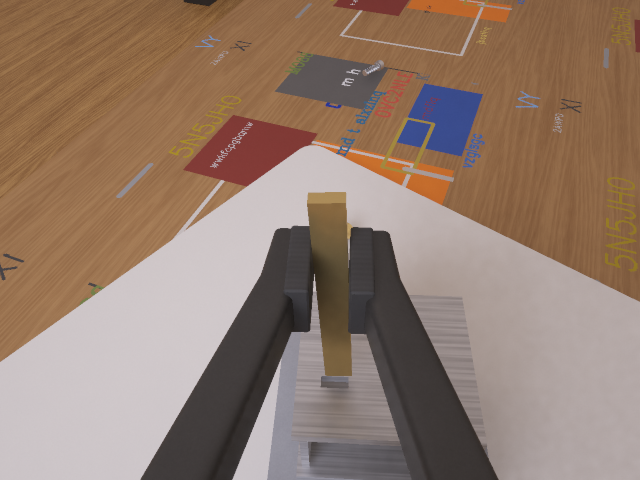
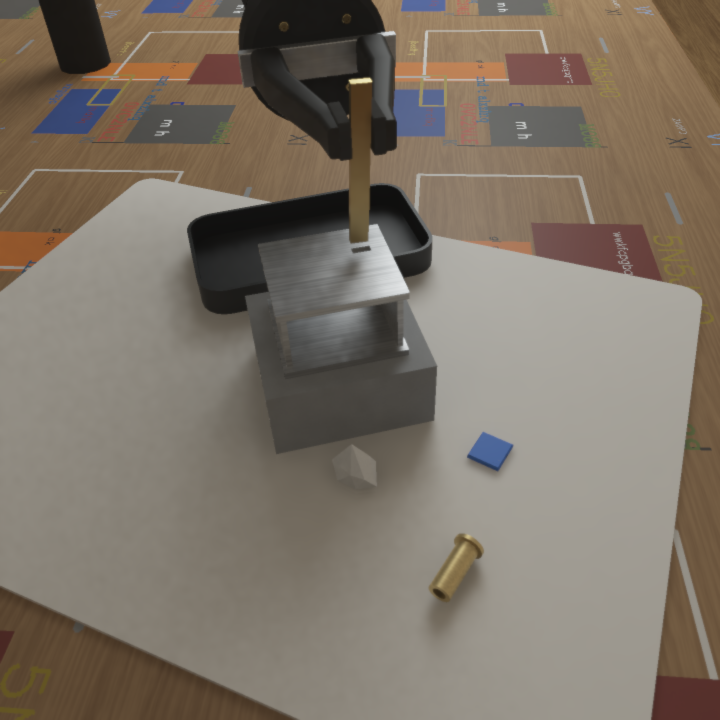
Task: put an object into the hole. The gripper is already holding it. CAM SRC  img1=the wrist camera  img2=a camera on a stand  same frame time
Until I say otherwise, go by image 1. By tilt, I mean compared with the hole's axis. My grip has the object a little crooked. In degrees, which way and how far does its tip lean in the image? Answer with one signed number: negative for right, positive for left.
-3°
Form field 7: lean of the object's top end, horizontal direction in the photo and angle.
Left, 3°
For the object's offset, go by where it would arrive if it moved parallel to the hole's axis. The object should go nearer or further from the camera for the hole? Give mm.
Nearer, 1 mm.
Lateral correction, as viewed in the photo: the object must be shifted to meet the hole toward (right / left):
Left
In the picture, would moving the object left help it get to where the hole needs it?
Yes
